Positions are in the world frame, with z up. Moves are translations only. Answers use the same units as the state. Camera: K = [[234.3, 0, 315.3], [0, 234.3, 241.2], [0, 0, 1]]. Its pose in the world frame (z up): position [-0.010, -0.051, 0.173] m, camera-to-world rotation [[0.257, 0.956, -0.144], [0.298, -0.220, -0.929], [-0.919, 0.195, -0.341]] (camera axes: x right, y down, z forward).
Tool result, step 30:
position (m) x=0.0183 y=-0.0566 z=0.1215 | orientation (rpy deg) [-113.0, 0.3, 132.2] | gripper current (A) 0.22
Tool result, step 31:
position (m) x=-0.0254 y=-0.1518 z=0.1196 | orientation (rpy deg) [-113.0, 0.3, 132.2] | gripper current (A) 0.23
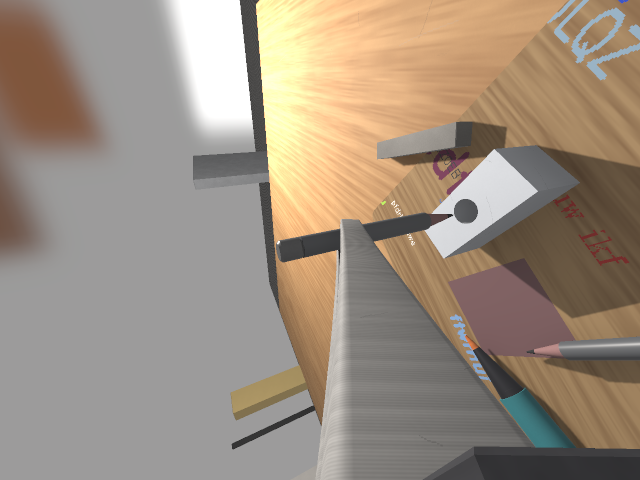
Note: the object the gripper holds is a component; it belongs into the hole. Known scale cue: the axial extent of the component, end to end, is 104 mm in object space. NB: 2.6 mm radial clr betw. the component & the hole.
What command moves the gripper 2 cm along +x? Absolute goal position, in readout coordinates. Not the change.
x=-0.0054 y=-0.1518 z=0.1196
